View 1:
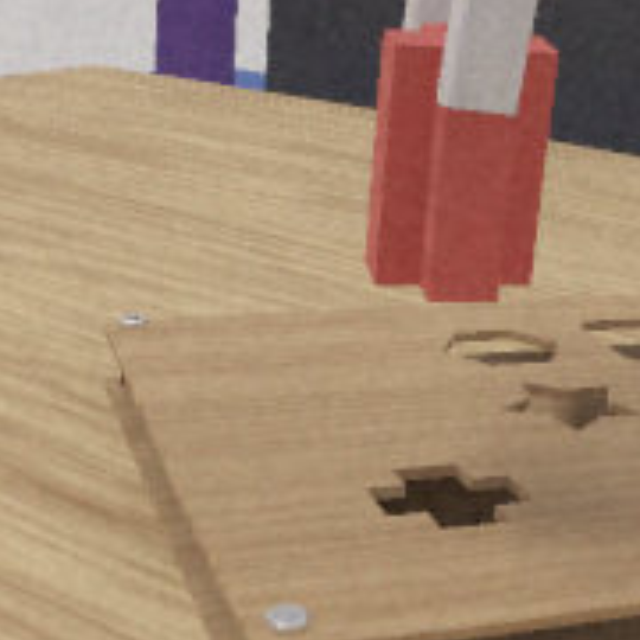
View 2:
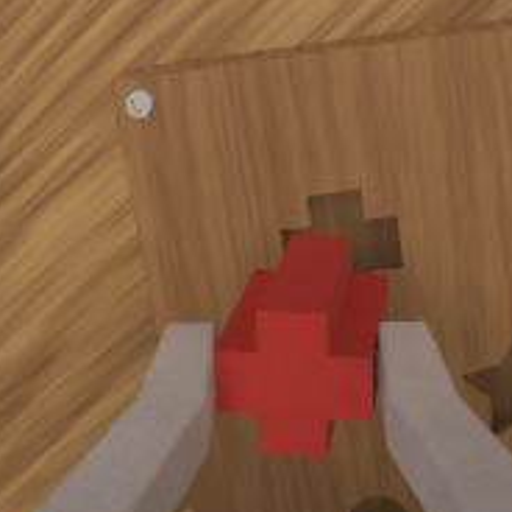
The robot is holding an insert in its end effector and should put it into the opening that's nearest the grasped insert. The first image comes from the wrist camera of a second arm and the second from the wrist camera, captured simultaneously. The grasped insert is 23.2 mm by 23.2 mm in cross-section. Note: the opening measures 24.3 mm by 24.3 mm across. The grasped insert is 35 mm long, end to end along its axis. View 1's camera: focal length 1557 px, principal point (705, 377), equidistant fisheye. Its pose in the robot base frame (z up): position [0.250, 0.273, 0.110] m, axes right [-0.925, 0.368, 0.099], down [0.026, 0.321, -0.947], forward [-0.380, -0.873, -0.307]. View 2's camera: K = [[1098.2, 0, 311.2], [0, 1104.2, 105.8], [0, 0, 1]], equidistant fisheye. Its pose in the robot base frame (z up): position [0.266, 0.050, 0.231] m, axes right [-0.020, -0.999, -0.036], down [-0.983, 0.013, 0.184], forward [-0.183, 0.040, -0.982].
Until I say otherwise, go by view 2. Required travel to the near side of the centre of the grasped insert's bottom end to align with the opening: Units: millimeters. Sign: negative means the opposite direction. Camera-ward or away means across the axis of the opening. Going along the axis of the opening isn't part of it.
-2.6
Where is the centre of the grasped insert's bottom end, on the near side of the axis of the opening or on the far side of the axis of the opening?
near side
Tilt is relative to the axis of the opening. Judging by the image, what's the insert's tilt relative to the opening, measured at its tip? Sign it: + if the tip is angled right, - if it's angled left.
5.3°
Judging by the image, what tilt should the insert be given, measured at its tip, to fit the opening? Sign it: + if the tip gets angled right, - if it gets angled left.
-5.3°
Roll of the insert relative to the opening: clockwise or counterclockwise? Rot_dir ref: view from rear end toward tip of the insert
clockwise
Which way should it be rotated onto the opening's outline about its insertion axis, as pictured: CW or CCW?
CCW
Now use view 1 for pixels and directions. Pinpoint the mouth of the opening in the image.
(449, 495)
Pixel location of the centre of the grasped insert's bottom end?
(447, 273)
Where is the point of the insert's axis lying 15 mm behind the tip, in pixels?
(456, 176)
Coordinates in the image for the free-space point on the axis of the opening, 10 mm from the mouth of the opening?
(452, 435)
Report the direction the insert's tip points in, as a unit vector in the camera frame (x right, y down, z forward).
[-0.15, 0.91, 0.38]
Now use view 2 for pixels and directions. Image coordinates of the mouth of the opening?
(341, 249)
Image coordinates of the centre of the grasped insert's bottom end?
(321, 298)
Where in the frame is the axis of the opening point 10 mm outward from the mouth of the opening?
(341, 264)
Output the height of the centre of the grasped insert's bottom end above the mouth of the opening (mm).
36.8
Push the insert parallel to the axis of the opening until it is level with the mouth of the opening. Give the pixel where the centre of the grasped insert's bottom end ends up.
(326, 236)
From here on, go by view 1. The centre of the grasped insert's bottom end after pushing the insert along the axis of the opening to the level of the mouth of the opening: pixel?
(436, 503)
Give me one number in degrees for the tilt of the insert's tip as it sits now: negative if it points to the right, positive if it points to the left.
+2.0°
